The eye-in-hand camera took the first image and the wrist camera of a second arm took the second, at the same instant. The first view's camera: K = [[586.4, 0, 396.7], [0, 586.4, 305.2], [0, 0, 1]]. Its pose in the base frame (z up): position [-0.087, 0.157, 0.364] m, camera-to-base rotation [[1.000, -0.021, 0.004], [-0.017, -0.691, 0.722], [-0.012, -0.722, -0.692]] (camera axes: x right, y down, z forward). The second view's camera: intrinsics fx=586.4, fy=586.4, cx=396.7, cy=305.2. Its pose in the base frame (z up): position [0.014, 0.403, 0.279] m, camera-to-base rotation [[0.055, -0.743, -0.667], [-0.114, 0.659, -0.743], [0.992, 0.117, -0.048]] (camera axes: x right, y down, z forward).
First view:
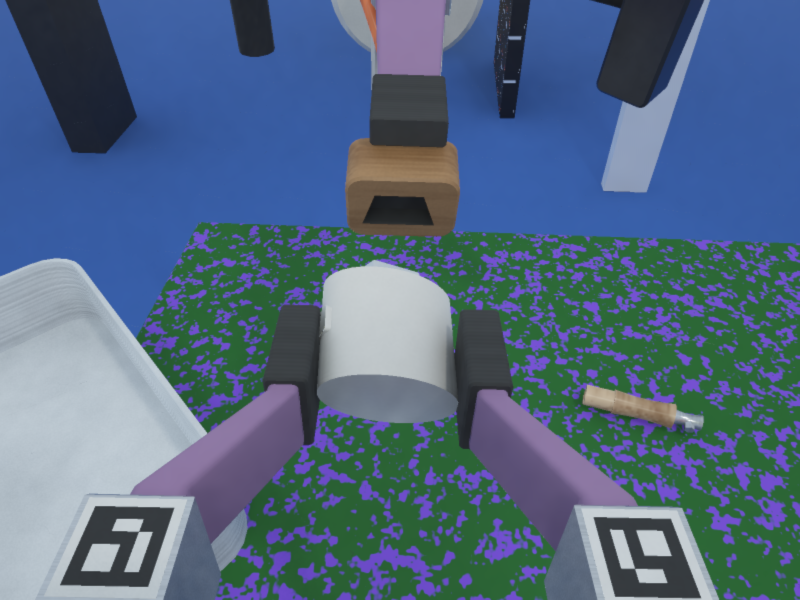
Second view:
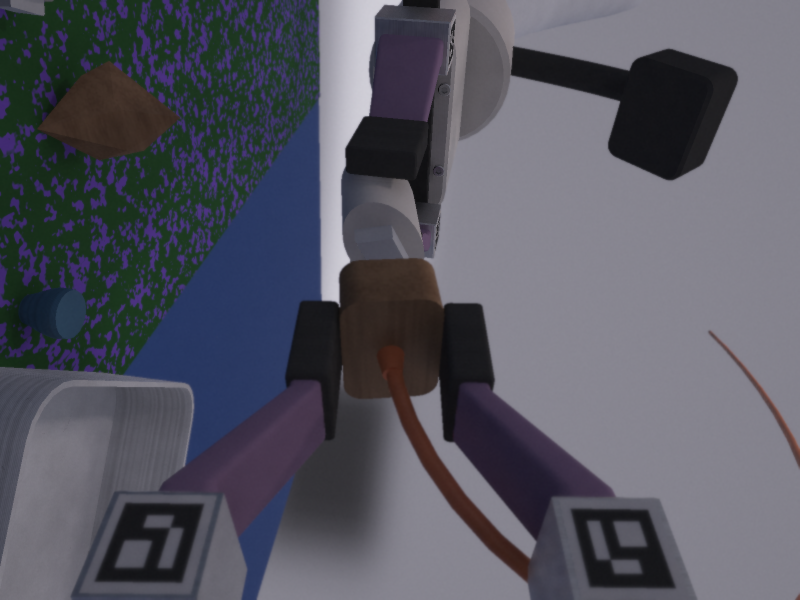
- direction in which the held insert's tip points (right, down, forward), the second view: [0.08, 0.67, -0.74]
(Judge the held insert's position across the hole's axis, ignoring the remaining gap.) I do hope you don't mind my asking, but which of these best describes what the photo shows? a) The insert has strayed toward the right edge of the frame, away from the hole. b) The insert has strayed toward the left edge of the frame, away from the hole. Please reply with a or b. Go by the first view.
b
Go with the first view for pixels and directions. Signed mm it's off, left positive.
2 mm
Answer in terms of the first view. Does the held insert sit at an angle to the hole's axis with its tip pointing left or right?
left
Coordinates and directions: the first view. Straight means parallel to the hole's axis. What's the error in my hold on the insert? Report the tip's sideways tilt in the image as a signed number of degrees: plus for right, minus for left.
-2°
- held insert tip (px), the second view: [385, 260]
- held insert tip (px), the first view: [387, 277]
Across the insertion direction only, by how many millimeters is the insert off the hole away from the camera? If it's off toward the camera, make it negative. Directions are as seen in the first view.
-2 mm
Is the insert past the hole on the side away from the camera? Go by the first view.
No
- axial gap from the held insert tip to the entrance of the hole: 25 mm
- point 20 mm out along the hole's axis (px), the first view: [397, 266]
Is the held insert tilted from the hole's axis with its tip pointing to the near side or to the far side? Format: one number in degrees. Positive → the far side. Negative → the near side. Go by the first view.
0
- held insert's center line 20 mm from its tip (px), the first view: [388, 345]
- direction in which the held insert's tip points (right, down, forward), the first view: [-0.02, -0.82, 0.57]
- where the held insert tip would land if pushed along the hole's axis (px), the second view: [393, 317]
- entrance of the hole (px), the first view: [398, 210]
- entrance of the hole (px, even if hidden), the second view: [385, 310]
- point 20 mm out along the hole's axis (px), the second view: [379, 263]
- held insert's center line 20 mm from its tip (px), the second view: [381, 221]
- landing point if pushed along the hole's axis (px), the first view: [390, 205]
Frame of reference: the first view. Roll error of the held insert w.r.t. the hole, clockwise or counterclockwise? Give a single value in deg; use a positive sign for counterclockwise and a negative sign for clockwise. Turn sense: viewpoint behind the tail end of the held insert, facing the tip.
-25
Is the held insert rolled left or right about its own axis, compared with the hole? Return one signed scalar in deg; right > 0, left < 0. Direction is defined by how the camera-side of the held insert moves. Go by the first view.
25
